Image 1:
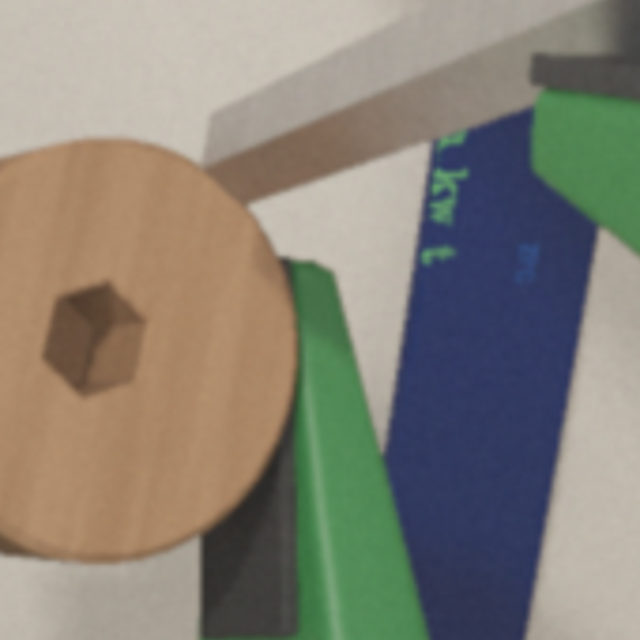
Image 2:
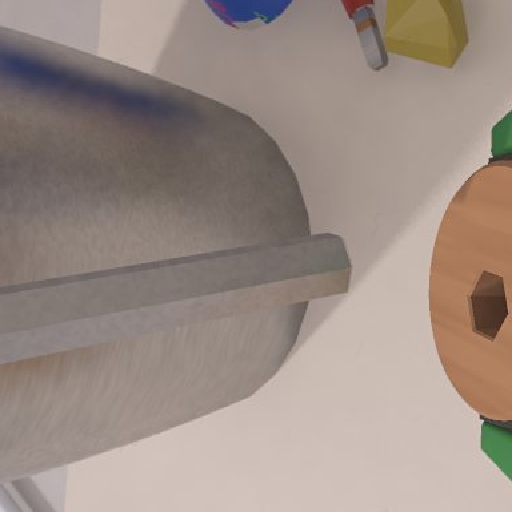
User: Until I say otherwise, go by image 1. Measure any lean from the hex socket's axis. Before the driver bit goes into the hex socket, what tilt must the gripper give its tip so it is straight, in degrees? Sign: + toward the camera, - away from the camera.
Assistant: +11°

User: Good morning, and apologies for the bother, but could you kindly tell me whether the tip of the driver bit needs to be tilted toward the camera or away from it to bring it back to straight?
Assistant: Toward

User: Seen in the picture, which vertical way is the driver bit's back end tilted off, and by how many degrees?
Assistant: Up, 3°

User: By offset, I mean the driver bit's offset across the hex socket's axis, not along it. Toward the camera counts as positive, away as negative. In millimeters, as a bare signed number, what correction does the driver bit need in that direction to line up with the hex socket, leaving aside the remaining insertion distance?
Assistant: 8

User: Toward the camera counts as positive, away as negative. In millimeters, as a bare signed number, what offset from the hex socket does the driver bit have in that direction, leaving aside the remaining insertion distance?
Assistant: -8

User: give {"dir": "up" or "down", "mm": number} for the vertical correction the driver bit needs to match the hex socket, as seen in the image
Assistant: {"dir": "down", "mm": 13}

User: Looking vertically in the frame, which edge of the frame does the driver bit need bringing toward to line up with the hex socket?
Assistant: The bottom edge
